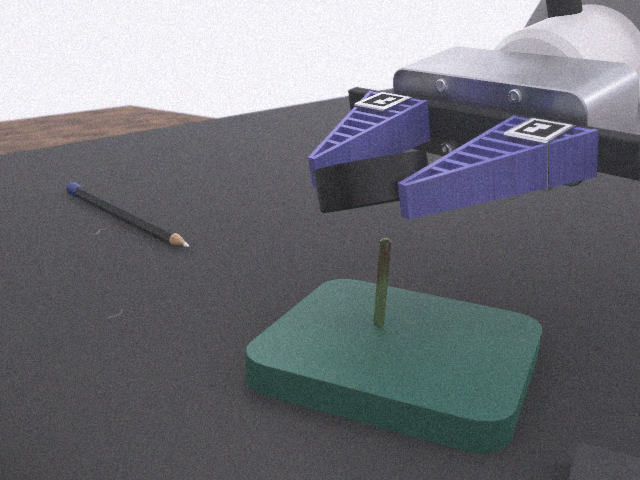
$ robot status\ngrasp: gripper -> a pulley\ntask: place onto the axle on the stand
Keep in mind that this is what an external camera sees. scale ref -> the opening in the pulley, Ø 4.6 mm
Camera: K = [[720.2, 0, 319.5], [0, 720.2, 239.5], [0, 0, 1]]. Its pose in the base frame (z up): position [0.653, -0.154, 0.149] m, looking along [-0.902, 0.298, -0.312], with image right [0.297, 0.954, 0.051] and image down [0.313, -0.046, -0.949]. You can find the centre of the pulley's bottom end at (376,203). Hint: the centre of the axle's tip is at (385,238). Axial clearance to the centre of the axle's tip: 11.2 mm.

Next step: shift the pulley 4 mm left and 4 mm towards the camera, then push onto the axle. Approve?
Not yet. That move goes the wrong way. Tilt the pulley's rear end 14° right and 14° towards the camera, pivoting on its bottom. Shift the pulley 4 mm right and 4 mm towards the camera. Then slide it straight on.
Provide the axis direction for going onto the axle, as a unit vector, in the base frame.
[0.00, 0.00, -1.00]
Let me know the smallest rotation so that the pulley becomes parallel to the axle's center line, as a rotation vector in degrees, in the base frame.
[-8, 18, 0]
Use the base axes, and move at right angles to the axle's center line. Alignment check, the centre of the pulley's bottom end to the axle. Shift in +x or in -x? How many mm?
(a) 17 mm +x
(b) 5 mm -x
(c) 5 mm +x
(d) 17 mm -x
c
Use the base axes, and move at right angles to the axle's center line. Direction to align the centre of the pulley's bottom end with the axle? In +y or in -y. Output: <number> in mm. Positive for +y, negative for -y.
2
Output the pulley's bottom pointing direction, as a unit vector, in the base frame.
[0.31, 0.13, -0.94]
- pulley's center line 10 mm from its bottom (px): (371,174)
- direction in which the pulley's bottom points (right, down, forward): [0.17, 0.98, 0.05]
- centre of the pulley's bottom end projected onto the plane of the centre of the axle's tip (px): (374,234)
